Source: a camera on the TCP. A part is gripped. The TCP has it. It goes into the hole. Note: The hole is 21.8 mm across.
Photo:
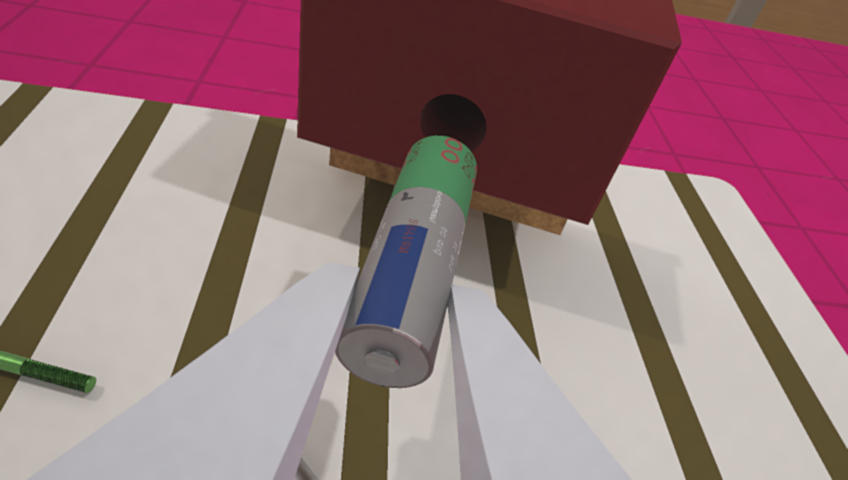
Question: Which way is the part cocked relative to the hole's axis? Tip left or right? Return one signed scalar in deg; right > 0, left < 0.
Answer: -3

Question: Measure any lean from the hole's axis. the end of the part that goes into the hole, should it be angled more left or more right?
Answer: right

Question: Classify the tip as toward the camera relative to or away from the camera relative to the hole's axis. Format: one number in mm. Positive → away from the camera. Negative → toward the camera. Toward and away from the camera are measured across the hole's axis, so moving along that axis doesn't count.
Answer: +2

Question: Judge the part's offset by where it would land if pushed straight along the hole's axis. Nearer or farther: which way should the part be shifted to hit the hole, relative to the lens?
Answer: Nearer
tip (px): [441, 166]
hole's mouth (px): [452, 125]
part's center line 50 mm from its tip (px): [404, 288]
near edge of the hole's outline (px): [464, 97]
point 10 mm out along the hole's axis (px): [446, 141]
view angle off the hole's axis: 32°
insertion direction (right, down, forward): [0.24, -0.64, 0.73]
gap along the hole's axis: 20 mm
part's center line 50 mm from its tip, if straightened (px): [393, 284]
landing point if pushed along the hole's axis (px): [455, 131]
